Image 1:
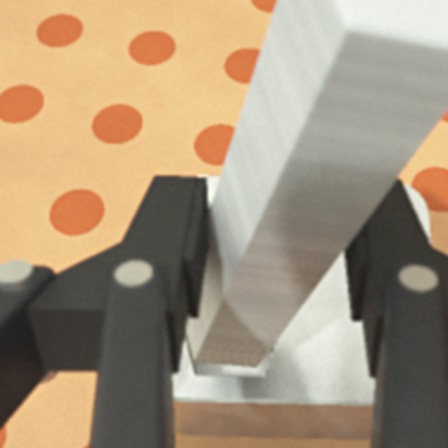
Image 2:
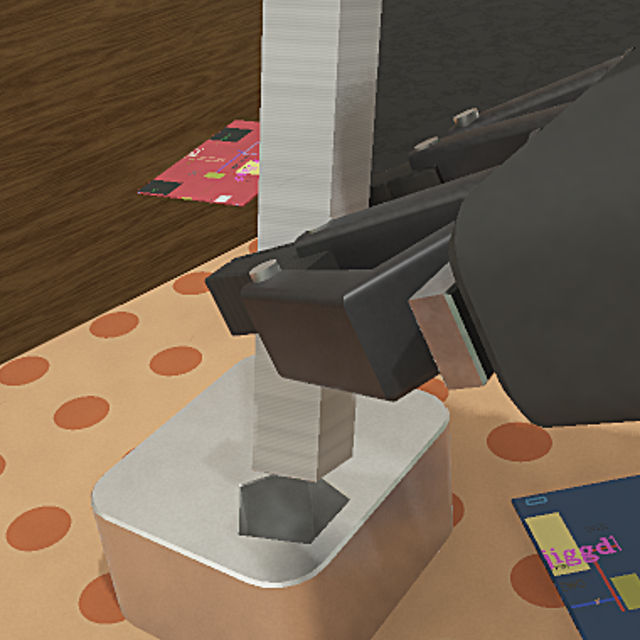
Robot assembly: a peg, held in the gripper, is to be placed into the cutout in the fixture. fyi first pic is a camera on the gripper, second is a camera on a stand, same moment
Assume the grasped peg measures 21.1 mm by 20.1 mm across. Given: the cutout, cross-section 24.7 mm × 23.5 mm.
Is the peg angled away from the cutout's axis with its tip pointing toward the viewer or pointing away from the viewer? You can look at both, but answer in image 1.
Away
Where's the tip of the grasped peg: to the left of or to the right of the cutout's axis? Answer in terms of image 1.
Left
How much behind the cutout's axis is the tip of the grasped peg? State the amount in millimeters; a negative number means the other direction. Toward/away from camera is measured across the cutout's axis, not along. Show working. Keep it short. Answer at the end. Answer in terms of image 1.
Image 1: tip at (227, 324), cutout at (231, 331)
Image 2: tip at (297, 457), cutout at (288, 504)
Let g be the gap along the axis, d the offset away from image 1's camera, and s the offset to the right in image 1
s ≈ -0.7 mm
In image 1 it looks 1.5 mm out along the axis: 0.37 g + 0.93 d + 0.01 s = 1.5
In image 2 it looks 8.9 mm out along the axis: 0.76 g + 0.33 d + 0.56 s = 8.9
Solving: g = 13.9 mm, d = -3.9 mm
So: -3.9
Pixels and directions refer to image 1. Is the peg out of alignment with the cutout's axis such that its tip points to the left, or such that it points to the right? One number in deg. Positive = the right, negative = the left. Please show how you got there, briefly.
Tip at (227, 324)
50 mm back along its center line: (289, 205)
If it were straight, that would be at (208, 196)
The difference has a component of 78.6 px to the right
At about 6.8 px/mm, that's 78.6 / 6.8 = 11.6 mm
Its top leans asin(11.6 / 50) = 13° that way, so its tip points to the left
So: -13
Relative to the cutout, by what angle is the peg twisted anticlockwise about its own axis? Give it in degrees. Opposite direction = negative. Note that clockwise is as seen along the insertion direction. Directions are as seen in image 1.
0
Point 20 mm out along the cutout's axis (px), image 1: (226, 295)
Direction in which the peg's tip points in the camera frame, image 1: [-0.23, 0.46, 0.86]
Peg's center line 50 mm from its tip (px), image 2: (307, 214)
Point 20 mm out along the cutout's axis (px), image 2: (277, 428)
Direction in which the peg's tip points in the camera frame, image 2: [-0.03, 0.93, 0.37]
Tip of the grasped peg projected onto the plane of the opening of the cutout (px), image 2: (304, 510)
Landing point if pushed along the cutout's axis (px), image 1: (230, 347)
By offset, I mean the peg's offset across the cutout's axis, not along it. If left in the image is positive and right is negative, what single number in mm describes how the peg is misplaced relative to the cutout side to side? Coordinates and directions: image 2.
-3.1 mm
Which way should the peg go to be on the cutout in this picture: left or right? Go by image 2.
left
